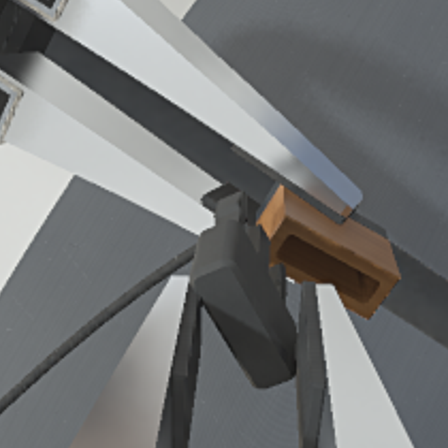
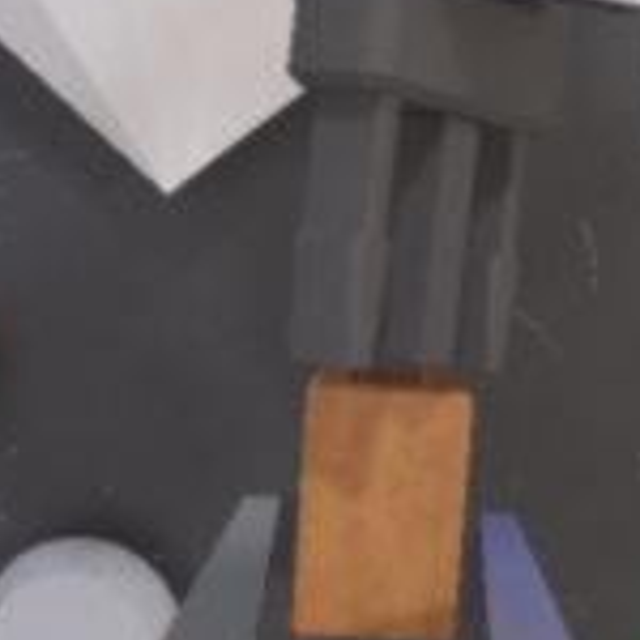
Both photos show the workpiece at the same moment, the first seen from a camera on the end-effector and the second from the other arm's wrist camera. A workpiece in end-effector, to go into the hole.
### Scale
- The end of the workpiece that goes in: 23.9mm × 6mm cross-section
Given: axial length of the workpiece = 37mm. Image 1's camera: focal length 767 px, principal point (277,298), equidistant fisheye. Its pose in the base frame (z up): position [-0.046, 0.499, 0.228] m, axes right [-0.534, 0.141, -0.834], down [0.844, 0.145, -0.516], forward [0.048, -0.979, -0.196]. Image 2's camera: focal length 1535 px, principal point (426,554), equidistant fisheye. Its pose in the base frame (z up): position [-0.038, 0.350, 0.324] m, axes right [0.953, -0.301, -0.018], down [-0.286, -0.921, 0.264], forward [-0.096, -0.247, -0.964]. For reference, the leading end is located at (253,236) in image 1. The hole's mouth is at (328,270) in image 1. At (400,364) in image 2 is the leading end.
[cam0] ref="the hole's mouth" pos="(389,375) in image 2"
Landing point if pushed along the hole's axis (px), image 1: (253,232)
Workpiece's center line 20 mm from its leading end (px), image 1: (248,283)
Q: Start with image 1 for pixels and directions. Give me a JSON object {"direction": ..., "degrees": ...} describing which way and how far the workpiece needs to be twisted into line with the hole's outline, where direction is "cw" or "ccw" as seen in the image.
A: {"direction": "ccw", "degrees": 34}
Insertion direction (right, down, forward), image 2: [-0.08, 0.98, 0.17]
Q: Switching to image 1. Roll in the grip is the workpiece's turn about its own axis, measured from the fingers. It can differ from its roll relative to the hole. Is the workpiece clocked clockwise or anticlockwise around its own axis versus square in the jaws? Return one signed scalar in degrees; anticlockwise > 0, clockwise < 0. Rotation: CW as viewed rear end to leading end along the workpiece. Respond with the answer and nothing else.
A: 29
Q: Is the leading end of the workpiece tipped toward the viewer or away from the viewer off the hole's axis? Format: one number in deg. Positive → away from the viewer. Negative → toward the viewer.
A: -2
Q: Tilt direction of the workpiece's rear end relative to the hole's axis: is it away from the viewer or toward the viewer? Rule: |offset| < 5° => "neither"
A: neither
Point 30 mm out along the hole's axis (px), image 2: (415,42)
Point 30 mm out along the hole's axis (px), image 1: (339,343)
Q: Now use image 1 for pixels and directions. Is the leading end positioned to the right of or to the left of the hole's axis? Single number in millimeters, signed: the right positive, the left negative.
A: -16.1
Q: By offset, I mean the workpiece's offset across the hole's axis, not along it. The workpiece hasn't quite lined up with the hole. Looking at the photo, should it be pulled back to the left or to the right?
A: It should be pulled back to the right.
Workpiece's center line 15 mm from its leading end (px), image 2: (423,170)
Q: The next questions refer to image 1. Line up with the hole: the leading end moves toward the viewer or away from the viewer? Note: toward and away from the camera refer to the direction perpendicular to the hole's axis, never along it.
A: Away
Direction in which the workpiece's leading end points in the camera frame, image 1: [0.02, -0.52, 0.85]
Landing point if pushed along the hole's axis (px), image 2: (398,391)
